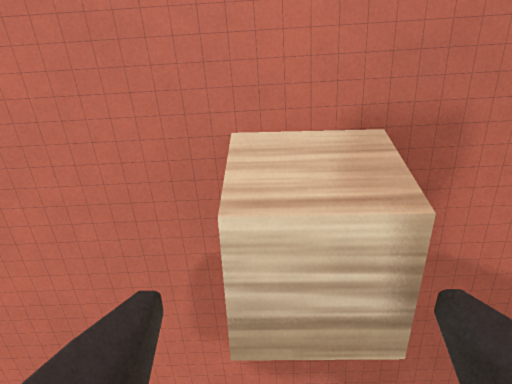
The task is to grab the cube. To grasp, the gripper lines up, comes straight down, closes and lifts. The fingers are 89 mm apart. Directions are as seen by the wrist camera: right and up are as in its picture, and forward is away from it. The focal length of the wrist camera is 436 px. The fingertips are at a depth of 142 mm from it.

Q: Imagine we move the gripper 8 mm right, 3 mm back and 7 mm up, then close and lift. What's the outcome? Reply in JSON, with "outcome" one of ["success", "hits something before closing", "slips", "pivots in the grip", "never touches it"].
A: {"outcome": "success"}

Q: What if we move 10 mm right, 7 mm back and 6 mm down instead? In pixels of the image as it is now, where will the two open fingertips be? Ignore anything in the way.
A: [191, 327] and [479, 327]

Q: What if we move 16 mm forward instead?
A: [171, 291] and [417, 290]
